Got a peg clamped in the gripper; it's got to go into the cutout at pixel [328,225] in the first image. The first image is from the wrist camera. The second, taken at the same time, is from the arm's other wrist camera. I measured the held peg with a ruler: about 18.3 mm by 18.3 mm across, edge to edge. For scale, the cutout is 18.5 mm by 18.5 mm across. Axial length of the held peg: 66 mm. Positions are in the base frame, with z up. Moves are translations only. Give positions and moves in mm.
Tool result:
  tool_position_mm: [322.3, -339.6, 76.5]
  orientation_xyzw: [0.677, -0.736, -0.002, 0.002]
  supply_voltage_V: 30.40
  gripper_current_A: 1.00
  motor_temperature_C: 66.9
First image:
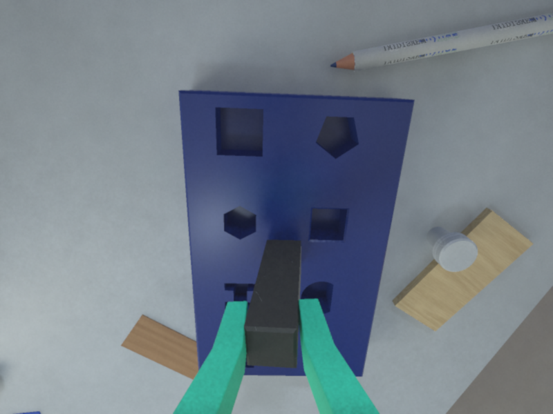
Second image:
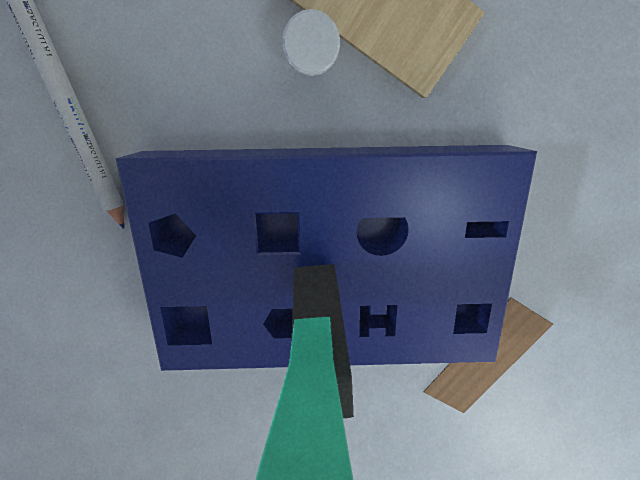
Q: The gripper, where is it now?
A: [322.3, -339.6, 76.5]

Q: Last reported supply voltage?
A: 30.40 V

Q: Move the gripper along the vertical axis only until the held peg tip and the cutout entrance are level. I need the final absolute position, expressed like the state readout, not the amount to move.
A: [322.3, -339.6, 74.4]
